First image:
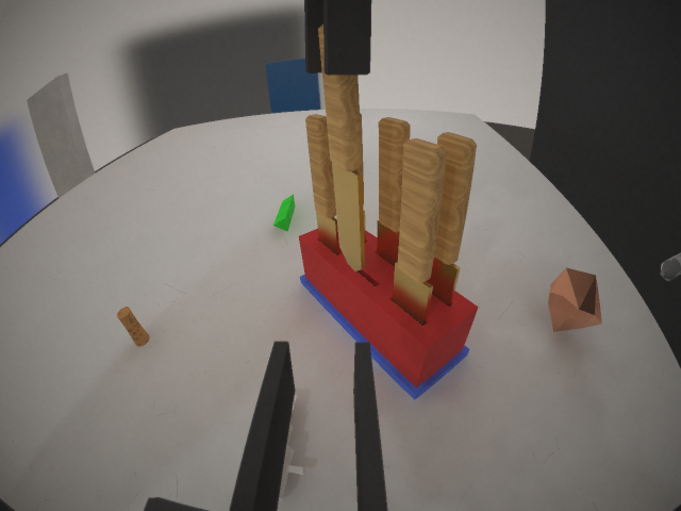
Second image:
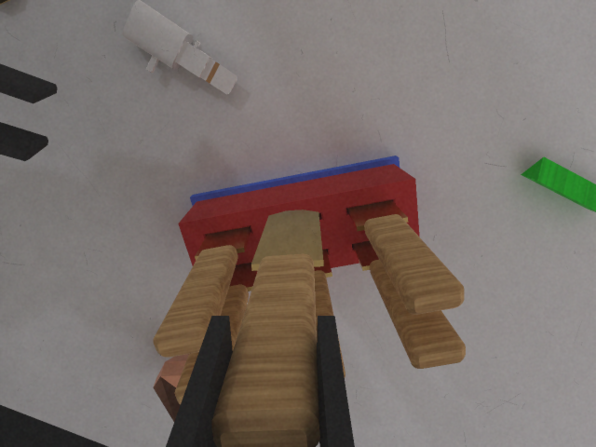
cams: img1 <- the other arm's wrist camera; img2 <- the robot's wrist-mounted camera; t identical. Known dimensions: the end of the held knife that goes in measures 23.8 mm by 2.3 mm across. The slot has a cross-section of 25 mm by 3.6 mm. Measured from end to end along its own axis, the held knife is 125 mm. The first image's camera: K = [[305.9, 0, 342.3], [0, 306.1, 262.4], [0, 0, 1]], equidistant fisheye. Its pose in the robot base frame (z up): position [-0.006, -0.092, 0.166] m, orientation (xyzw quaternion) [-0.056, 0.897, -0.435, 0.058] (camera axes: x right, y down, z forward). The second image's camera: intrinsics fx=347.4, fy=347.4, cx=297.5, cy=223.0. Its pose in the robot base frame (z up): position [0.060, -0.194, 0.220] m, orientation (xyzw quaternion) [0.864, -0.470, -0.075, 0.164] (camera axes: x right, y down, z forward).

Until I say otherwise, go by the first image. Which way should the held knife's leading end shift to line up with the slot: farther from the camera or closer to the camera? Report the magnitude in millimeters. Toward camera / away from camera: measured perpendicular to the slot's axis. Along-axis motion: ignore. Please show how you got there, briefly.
The first image: tip at (352, 267), slot at (364, 273)
The second image: tip at (294, 211), slot at (298, 221)
Let g be the gap along the axis, d the offset away from the first image's camera, and s the offset to the right in the first image
s ≈ -6.9 mm
In the first image it looks 3.7 mm out along the axis: 0.76 g + 0.64 d + 0.02 s = 3.7
In the second image it looks -1.7 mm across the axis (right is positive): 0.87 d - 0.5 s = -1.7
Solving: g = 10.0 mm, d = -5.9 mm
Answer: 5.9 mm farther

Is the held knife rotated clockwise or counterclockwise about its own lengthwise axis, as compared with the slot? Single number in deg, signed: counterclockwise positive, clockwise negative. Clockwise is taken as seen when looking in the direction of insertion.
-6

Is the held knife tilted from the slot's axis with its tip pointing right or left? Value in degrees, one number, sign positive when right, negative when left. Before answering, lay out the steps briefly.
Tip at (352, 267)
50 mm back along its center line: (347, 188)
If it were straight, that would be at (348, 185)
The difference has a component of 1.0 px left
At about 2.1 px/mm, that's 1.0 / 2.1 = 0.5 mm
Its tail end leans asin(0.5 / 50) = 1° that way, so its tip points right
Answer: +1

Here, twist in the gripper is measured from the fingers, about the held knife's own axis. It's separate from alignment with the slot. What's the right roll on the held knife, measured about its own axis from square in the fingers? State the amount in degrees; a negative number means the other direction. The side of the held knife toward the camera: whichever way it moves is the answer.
+5

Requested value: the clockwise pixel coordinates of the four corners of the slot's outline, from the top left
(349, 264), (354, 262), (379, 283), (375, 285)

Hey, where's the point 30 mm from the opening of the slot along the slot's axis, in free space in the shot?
(363, 231)

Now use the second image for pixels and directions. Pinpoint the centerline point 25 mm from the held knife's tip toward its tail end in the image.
(292, 228)

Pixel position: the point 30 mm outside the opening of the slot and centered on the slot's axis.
(300, 244)

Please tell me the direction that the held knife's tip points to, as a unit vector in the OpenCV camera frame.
[0.03, -0.32, 0.95]

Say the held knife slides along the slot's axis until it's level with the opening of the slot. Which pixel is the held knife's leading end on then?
(294, 205)

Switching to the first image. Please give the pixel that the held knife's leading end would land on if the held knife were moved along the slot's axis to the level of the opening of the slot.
(352, 280)
